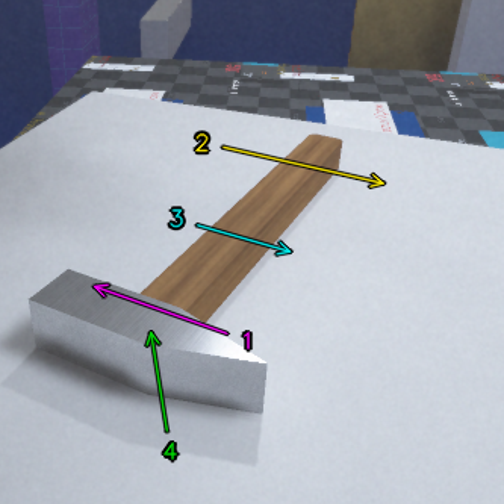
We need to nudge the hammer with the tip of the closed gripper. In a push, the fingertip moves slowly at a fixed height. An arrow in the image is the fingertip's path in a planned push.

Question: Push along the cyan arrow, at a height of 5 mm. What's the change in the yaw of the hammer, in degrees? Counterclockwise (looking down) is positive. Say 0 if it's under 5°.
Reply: -22
